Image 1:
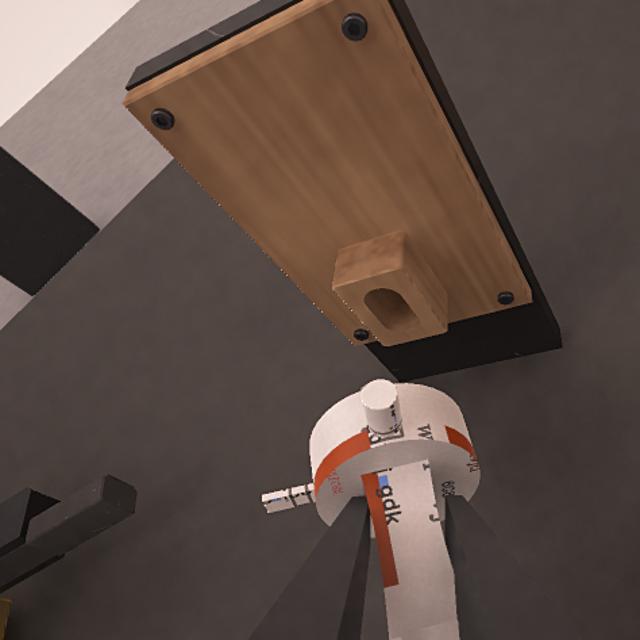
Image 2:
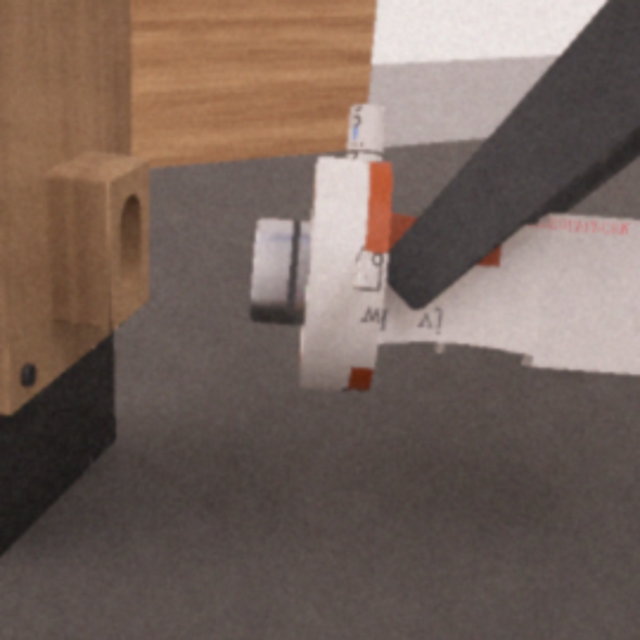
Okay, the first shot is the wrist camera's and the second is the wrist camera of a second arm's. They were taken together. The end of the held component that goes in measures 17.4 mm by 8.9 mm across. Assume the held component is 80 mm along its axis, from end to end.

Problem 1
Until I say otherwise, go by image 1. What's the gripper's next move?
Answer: Tilt the held component's back end 14° left and 7° to the far side, pivoting on its tip. Twist it 22° counterclockwise, as seen from its back end. Move the held component 1 mm right and 1 mm to the near side. Then push it straight in.
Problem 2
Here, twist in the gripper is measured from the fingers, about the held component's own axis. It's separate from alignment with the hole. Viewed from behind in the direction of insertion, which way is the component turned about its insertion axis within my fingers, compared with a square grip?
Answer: Anticlockwise
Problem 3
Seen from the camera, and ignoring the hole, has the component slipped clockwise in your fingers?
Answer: No
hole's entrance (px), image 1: [392, 311]
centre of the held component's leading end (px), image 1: [380, 403]
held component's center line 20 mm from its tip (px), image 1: [398, 488]
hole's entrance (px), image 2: [131, 244]
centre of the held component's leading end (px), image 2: [253, 270]
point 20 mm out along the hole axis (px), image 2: [237, 260]
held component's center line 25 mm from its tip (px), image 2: [399, 281]
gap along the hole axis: 24 mm
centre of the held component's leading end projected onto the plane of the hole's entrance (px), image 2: [127, 251]
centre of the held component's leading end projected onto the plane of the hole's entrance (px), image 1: [386, 314]
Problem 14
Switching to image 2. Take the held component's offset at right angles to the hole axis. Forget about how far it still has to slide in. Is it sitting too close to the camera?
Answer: Yes
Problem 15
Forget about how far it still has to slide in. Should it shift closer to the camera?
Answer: No
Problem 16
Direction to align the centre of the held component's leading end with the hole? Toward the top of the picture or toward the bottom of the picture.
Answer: up
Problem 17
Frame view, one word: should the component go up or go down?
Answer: up
